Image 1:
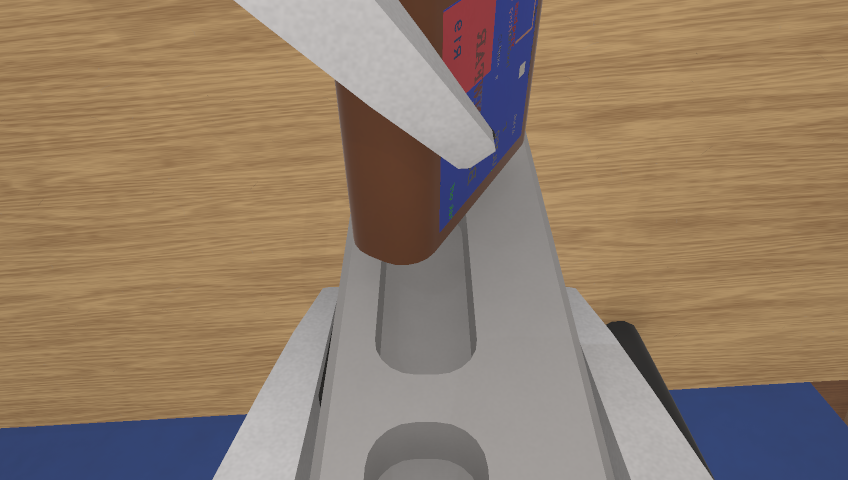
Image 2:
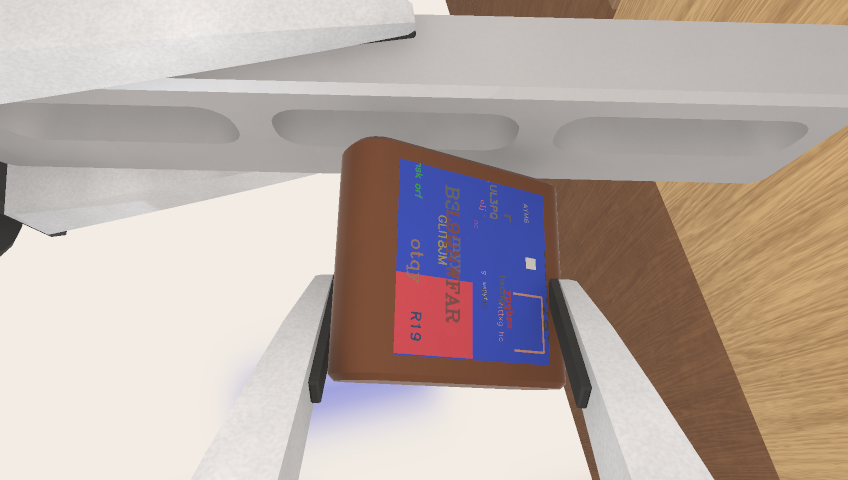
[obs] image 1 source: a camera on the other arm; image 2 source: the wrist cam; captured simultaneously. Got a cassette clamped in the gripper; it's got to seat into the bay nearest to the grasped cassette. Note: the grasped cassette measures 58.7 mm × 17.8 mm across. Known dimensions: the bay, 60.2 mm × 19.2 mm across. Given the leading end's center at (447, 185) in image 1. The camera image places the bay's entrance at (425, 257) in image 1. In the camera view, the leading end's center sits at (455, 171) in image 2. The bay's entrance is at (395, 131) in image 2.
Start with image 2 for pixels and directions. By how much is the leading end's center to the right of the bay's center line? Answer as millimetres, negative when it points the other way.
15.2
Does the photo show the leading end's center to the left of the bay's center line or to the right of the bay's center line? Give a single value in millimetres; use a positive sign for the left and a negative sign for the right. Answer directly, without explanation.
-15.2
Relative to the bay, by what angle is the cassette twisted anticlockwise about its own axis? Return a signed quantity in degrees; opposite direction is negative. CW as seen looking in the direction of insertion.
-30
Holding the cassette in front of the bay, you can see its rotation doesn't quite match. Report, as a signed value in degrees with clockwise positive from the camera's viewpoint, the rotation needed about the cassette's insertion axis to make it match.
-30 degrees
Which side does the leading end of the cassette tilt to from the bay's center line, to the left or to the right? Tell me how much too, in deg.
0°
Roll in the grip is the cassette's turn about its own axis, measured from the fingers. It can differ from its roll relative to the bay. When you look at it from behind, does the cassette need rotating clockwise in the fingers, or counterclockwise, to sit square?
counterclockwise
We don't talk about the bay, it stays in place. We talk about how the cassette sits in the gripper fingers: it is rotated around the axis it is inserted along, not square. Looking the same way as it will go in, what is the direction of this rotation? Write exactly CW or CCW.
CW
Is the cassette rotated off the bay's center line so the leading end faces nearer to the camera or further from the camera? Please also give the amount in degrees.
0°
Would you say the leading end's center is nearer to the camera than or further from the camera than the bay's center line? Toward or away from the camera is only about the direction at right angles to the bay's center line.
further
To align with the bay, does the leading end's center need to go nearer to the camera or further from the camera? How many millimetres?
nearer, 5.1 mm
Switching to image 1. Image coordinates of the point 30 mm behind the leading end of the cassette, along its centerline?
(451, 59)
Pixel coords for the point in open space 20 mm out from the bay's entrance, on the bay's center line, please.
(425, 183)
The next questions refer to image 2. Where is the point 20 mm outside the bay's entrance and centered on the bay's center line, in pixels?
(392, 207)
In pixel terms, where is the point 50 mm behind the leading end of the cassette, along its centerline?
(455, 375)
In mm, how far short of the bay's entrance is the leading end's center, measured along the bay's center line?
8.2 mm
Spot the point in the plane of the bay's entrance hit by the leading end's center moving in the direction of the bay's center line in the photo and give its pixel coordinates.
(456, 141)
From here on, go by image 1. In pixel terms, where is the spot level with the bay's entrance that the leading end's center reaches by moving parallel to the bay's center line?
(446, 213)
